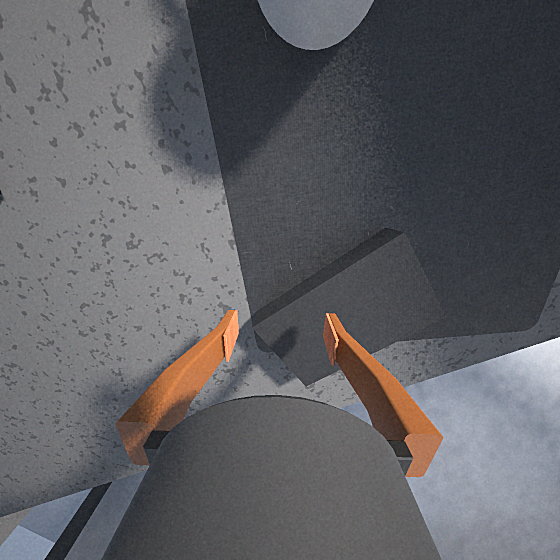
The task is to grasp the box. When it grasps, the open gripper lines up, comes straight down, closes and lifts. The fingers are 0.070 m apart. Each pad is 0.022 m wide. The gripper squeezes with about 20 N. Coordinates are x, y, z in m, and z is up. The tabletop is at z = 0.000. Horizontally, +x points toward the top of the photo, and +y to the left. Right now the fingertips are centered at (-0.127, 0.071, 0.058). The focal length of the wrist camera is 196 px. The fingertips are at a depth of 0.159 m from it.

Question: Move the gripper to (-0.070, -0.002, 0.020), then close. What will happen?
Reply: A finger hits the box on the way in.
